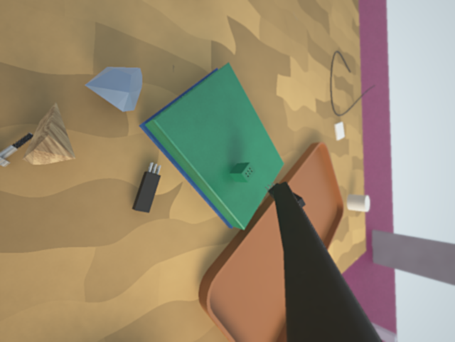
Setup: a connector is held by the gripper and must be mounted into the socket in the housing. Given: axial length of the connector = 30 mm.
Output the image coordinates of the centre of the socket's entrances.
(249, 172)
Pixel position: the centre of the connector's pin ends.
(268, 186)
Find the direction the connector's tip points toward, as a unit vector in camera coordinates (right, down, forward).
[-0.37, -0.30, 0.88]
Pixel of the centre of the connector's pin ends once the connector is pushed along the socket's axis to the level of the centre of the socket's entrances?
(258, 185)
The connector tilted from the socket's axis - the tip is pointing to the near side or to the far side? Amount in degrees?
Can't tell exactly from this view: probably between 2° to the far side and 41° to the far side. I'd look again from closer, or from another side.
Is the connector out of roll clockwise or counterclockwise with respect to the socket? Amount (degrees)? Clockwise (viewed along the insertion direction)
Can't tell exactly from this view: somewhere between 28° clockwise and 12° counterclockwise. A closer look or another angle would help.
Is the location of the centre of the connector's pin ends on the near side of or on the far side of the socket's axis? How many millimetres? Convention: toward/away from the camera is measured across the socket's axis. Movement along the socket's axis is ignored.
far side, 10 mm
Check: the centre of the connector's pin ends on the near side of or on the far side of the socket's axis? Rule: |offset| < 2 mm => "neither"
far side
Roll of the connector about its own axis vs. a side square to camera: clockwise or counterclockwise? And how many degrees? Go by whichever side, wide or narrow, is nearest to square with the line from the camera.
Unclear from this view: probably between 44° clockwise and 4° clockwise. A closer look or another angle would help.
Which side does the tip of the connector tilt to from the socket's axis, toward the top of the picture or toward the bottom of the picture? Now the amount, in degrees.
Can't tell exactly from this view: somewhere between 35° up and 3° down. I'd look again from closer, or from another side.
